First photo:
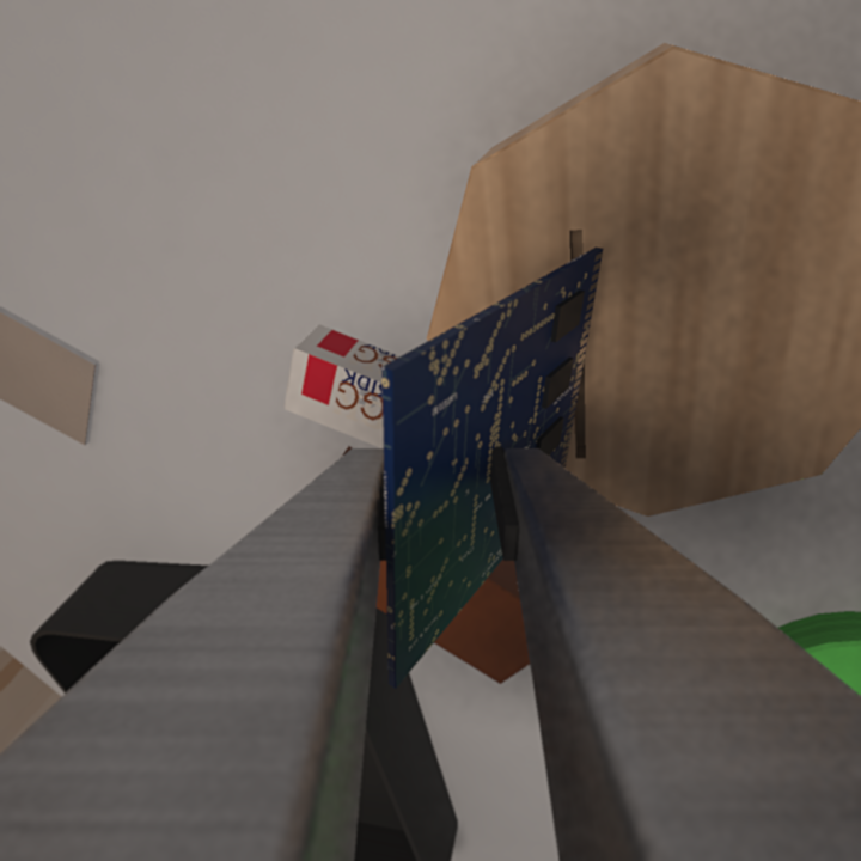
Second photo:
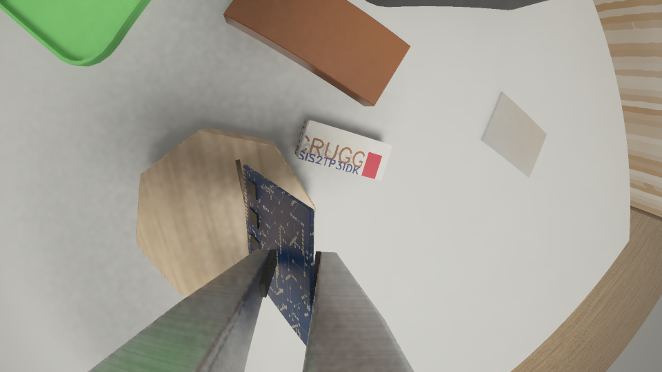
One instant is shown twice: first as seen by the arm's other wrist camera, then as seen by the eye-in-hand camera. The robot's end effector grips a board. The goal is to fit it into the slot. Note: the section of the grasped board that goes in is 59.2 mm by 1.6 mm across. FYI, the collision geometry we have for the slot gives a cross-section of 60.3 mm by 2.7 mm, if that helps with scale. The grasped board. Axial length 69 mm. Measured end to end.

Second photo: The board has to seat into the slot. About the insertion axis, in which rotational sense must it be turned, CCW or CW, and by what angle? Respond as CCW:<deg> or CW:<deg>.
CCW:9

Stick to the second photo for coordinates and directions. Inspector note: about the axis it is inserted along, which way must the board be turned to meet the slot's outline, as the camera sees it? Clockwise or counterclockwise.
counterclockwise

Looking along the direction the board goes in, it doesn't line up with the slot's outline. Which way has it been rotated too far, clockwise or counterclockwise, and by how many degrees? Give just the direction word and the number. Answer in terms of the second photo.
clockwise 9

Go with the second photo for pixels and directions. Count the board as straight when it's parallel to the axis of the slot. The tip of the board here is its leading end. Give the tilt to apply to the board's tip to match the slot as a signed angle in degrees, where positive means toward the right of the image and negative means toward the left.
+20°
